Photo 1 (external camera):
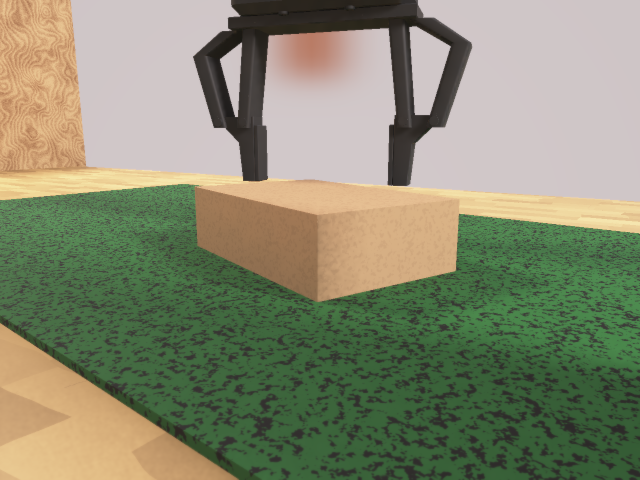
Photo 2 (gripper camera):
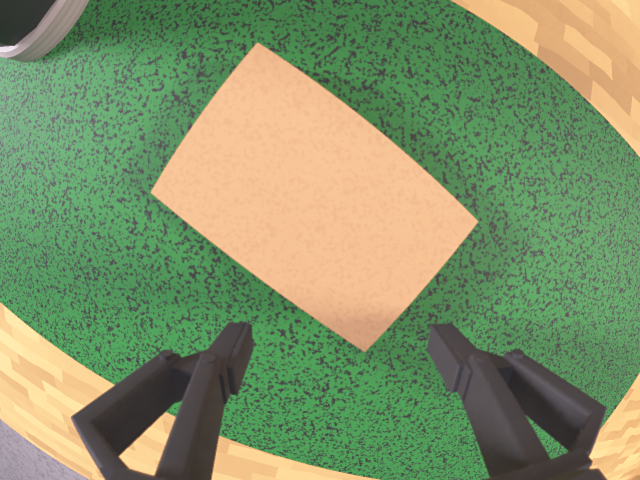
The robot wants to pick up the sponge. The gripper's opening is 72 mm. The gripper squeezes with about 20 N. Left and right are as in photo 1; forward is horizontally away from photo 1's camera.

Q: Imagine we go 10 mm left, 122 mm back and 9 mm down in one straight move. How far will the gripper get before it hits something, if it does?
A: About 19 mm
